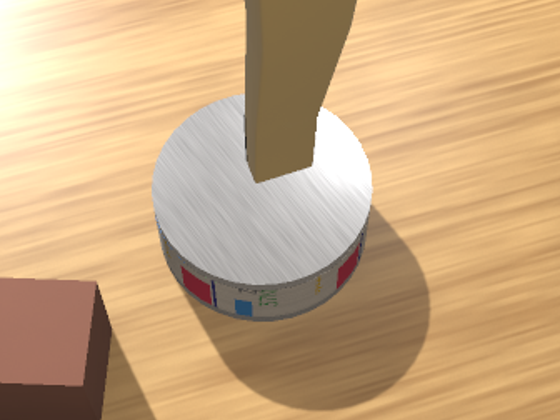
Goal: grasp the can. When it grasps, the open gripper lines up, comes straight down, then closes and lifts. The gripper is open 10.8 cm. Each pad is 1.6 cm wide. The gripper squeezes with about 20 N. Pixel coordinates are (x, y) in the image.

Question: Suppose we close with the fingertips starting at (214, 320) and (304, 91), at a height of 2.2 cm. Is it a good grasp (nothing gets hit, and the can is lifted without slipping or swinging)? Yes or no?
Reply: Yes
